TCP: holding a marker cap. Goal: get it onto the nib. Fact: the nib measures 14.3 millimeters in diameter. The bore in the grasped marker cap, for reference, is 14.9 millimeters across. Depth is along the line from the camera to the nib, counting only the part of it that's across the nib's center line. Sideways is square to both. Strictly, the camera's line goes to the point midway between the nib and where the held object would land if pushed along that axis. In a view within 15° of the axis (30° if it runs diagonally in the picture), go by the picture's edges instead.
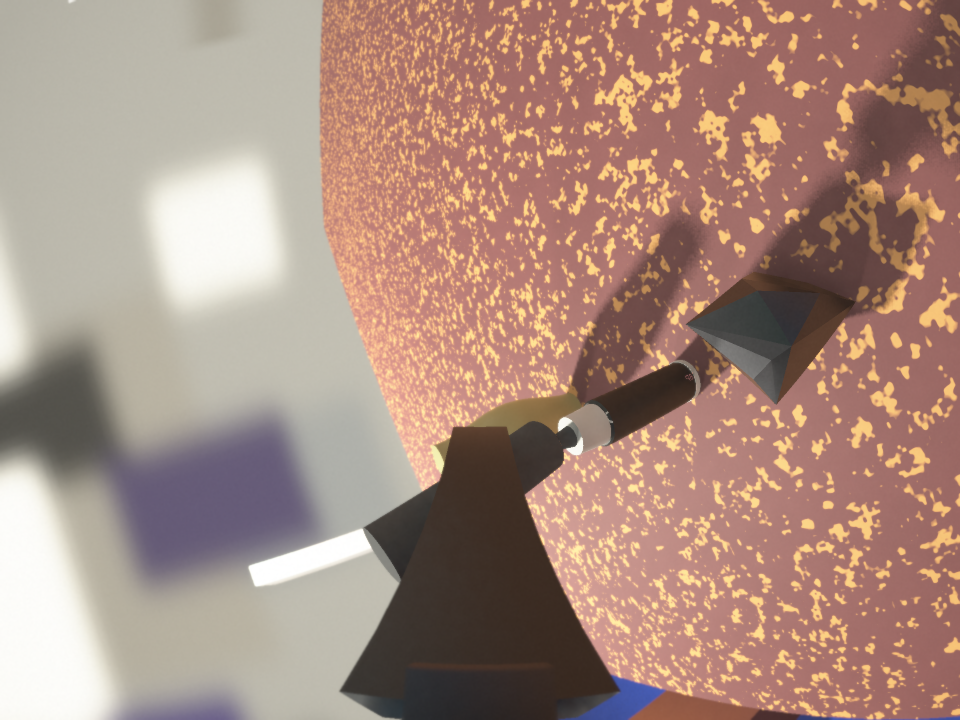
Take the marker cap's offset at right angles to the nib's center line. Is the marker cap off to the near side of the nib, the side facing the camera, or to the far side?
near
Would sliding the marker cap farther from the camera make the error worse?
No
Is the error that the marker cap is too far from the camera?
No
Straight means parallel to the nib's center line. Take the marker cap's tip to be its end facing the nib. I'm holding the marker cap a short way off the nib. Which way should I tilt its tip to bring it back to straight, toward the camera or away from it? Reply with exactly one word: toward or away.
toward
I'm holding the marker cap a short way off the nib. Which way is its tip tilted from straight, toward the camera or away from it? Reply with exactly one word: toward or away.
away
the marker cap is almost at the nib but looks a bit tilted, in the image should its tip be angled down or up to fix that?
its tip should be angled down.
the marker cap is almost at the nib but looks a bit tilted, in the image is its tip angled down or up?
its tip is angled up.
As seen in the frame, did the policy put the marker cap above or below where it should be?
Above
